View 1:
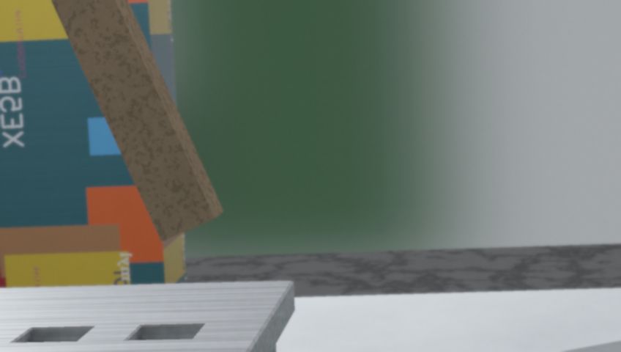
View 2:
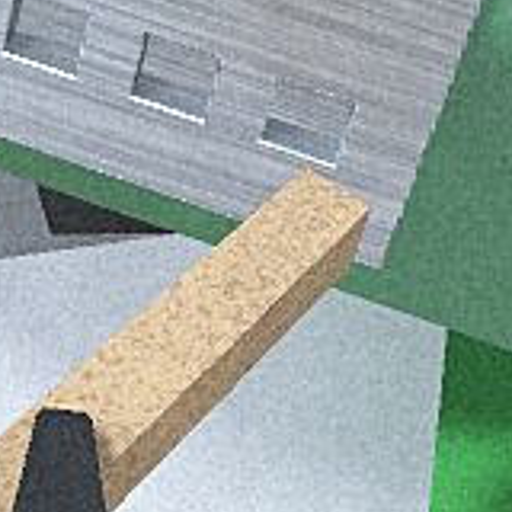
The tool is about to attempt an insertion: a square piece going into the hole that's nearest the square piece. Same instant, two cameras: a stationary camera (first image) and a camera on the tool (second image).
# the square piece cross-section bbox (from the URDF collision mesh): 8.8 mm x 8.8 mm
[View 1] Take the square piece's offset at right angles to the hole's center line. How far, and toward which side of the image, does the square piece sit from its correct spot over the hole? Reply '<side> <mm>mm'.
right 5.1mm

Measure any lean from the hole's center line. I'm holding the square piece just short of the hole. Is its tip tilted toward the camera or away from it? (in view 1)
Toward the camera.

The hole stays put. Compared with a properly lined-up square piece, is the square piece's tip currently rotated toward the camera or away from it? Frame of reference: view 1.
The tip is rotated 5.5° toward the camera.

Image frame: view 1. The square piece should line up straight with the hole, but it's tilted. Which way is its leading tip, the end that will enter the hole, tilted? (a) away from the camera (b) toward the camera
b

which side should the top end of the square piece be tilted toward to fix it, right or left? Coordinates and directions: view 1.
right

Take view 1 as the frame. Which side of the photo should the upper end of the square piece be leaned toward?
The right.

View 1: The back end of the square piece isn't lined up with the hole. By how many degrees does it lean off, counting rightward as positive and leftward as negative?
-21.1°

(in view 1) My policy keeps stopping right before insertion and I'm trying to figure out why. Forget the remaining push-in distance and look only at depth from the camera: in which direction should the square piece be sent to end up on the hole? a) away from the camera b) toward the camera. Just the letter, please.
a
